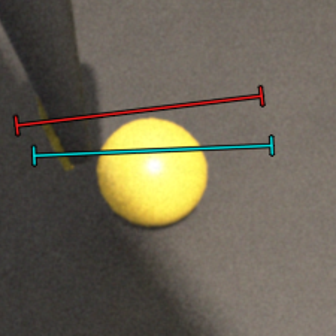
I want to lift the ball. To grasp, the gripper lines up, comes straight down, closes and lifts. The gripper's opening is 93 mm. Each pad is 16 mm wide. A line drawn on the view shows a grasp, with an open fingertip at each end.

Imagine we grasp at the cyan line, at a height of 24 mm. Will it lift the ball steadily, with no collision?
Yes
